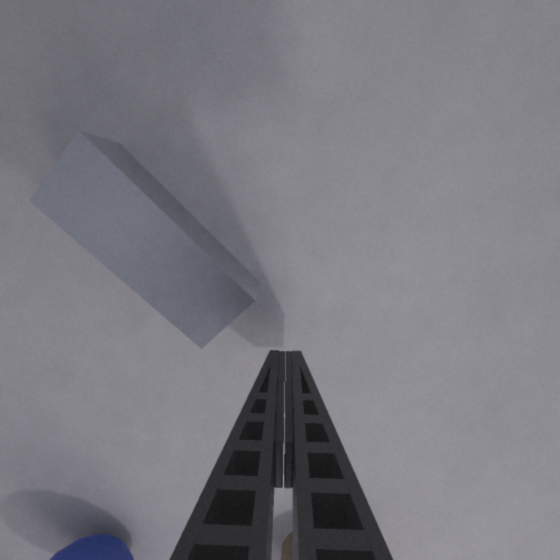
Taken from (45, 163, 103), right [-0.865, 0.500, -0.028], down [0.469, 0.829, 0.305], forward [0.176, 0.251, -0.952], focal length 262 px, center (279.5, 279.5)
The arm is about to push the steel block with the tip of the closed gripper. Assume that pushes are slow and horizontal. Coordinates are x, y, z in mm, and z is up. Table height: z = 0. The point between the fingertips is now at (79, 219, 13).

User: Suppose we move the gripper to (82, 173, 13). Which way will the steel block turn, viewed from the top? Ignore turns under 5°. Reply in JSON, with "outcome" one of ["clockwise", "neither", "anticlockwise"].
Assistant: {"outcome": "anticlockwise"}

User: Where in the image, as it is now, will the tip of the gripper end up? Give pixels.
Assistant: (213, 276)

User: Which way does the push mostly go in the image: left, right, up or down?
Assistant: up

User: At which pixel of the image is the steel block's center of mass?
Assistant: (161, 247)

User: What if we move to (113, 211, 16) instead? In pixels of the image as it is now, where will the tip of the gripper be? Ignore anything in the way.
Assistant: (200, 390)

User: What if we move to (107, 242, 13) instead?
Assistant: (254, 431)

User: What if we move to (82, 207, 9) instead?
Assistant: (263, 342)

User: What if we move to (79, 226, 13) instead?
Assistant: (293, 380)

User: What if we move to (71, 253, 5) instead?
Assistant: (335, 404)
